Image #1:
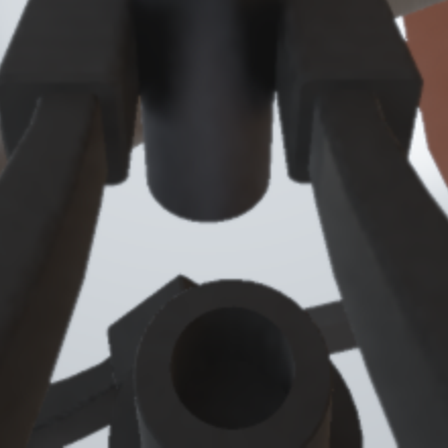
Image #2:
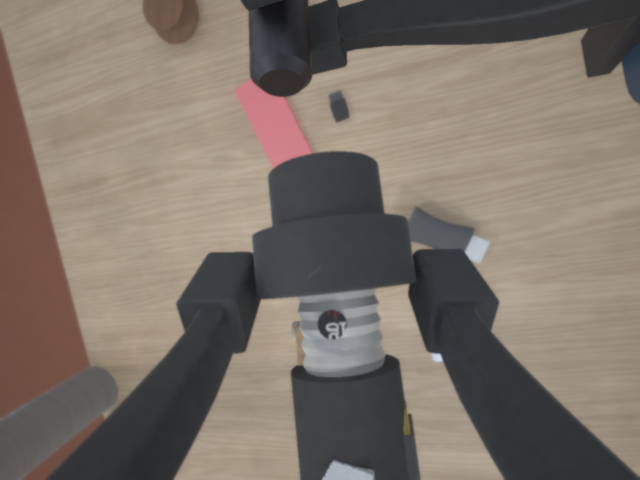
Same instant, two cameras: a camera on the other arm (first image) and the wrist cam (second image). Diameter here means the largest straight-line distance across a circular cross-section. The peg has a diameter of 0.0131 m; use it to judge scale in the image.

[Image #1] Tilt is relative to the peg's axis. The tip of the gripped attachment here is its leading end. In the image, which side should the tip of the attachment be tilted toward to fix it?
Right
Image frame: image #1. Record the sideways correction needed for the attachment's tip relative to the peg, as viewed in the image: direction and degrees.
Right, 2°
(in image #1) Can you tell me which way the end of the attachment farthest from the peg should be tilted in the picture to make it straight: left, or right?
Left
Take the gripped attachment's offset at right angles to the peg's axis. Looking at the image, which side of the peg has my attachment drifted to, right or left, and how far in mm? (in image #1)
Right, 2.6 mm
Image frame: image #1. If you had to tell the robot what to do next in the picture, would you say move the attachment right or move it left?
I'd say move it left.
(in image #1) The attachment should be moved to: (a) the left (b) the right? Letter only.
a
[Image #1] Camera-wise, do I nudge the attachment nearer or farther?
farther
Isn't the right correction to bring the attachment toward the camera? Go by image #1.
No
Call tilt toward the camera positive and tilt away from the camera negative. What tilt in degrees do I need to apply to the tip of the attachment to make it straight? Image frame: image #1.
+3°
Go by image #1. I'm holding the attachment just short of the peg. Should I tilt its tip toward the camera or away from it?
Toward the camera.
